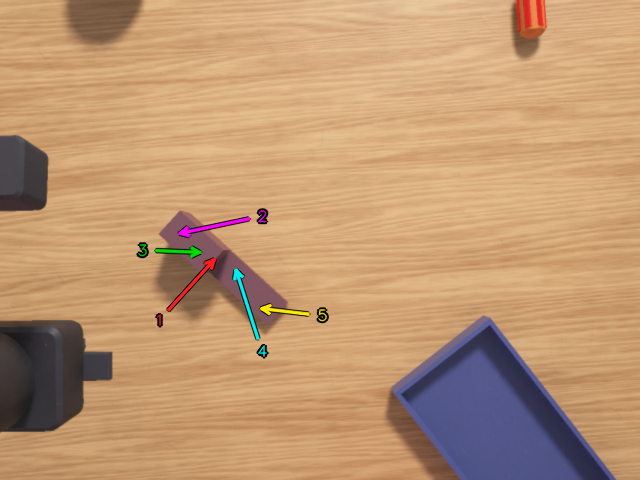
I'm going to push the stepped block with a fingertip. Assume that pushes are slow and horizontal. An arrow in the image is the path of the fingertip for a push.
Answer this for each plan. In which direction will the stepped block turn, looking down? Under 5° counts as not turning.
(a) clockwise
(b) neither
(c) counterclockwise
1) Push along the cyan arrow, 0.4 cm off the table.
c
